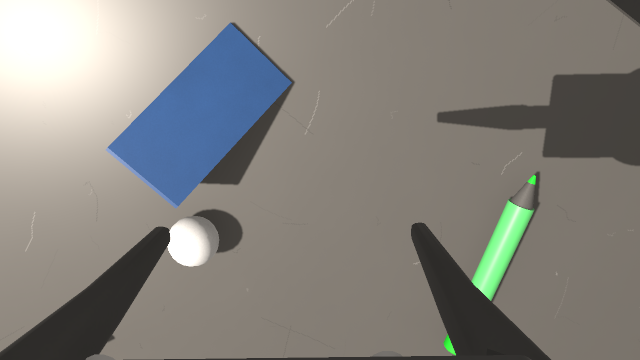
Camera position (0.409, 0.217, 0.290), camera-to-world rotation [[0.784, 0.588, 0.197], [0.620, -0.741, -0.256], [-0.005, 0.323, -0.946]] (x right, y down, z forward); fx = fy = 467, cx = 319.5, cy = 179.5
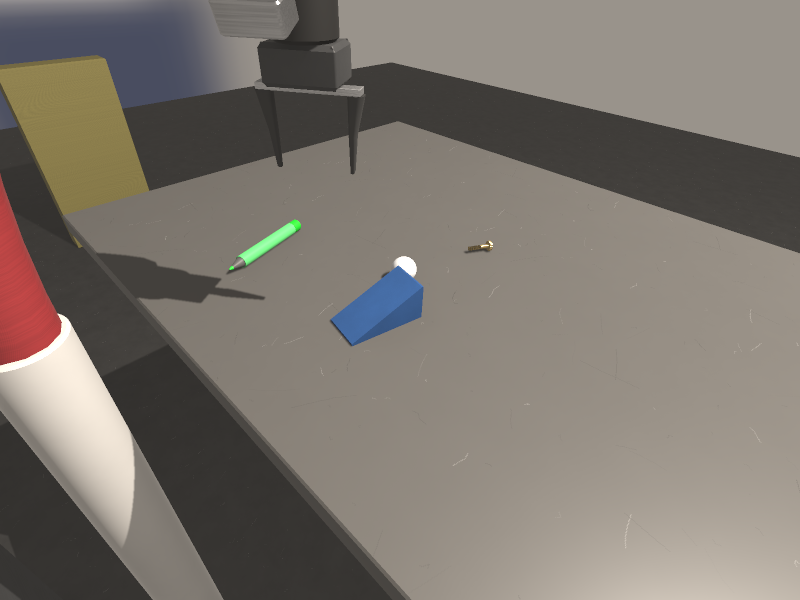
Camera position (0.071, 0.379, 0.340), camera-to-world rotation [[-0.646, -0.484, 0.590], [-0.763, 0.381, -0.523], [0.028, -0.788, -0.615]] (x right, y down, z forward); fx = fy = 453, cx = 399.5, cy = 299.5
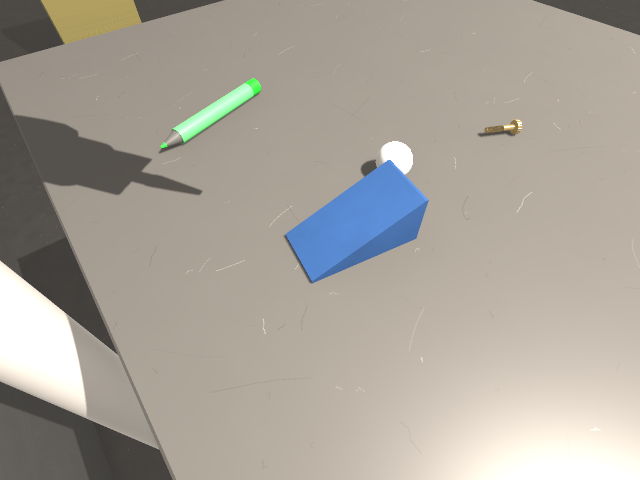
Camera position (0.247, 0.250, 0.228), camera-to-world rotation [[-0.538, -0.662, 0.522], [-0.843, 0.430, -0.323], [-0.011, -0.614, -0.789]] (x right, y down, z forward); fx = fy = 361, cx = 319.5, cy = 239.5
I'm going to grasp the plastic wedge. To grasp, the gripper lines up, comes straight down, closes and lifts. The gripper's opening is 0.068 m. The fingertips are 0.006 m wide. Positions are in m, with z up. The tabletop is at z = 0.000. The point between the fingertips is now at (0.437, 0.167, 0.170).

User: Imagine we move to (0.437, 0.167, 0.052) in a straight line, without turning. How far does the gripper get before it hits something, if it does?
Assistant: All the way
